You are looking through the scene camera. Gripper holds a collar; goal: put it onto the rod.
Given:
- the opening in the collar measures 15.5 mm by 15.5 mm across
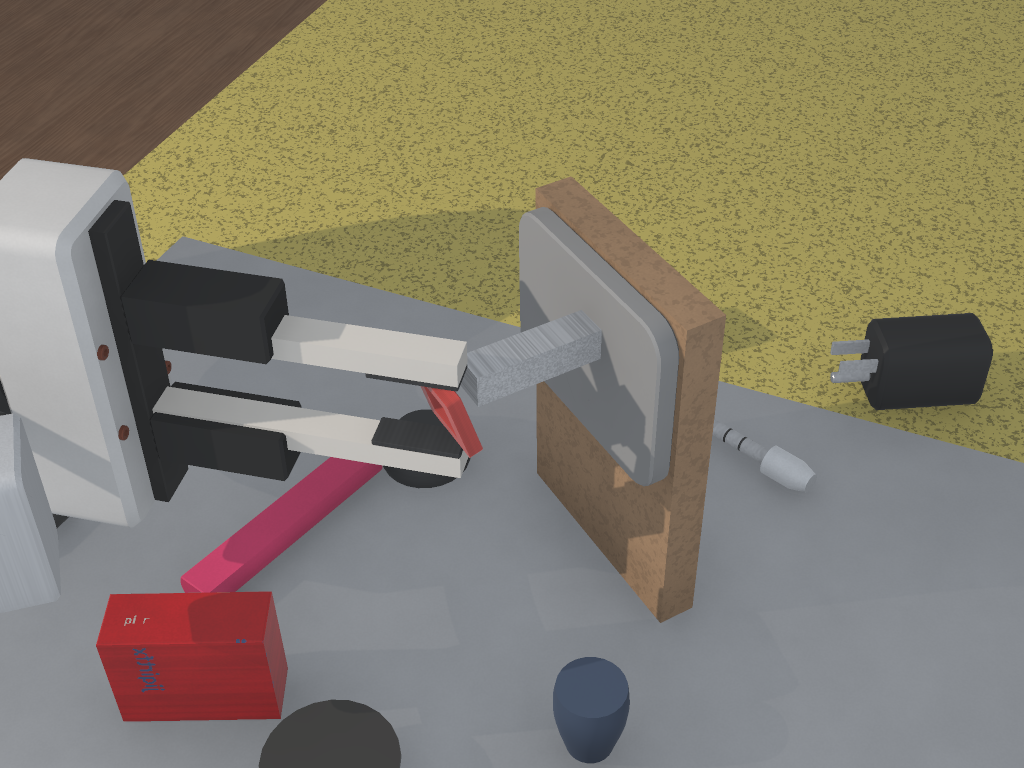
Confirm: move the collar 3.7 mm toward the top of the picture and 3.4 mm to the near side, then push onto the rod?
No. Swing the collar's tail end 11° toward the top of the picture and 11° to the near side, pivoting on its leading end. Then make that move, and push it straight on.

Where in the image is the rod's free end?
[468, 381]

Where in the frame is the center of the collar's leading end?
[452, 400]

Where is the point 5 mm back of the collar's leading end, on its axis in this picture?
[439, 408]

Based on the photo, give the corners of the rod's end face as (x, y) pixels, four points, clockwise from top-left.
[458, 356], [476, 378], [478, 407], [460, 384]

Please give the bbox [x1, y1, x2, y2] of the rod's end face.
[458, 356, 478, 407]

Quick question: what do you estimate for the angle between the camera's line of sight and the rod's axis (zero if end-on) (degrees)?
71°

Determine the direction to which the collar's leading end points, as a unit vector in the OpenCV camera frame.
[0.83, -0.53, 0.18]

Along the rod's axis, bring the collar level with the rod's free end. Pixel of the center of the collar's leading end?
[469, 393]

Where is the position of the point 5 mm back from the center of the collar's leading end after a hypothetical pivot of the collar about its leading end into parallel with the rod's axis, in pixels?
[438, 405]

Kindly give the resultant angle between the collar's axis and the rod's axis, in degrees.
15°
